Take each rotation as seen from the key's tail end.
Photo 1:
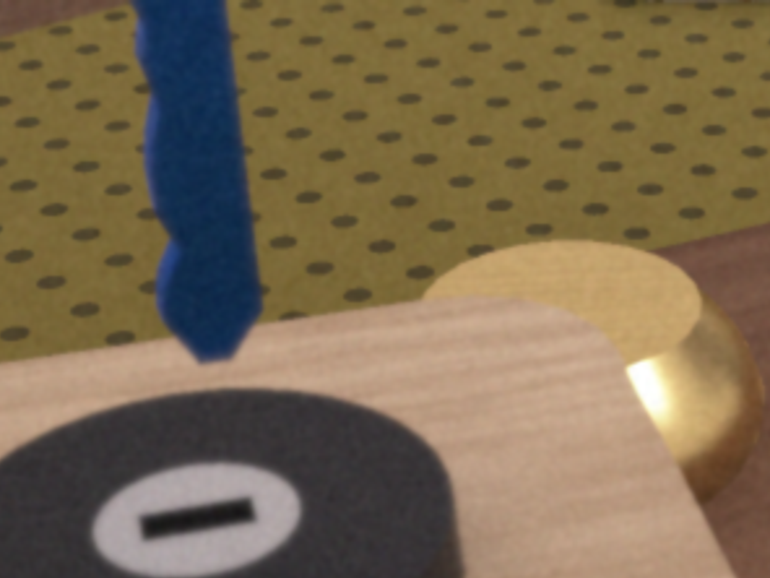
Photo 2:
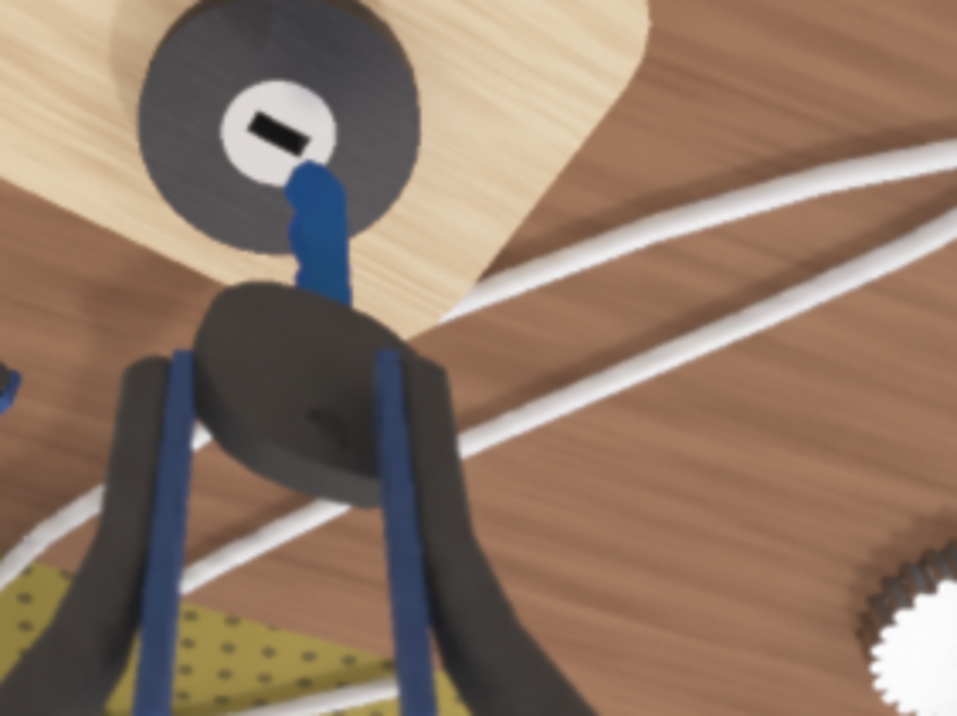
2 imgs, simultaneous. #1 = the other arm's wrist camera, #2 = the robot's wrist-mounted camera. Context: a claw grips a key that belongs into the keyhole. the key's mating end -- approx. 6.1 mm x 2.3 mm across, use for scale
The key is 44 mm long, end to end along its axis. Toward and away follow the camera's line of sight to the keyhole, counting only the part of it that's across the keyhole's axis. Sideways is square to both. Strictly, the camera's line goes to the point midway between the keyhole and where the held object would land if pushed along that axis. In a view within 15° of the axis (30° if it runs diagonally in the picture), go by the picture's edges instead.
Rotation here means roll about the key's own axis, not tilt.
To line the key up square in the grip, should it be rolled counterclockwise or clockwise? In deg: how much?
24° counterclockwise
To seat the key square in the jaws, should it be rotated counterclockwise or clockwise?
counterclockwise
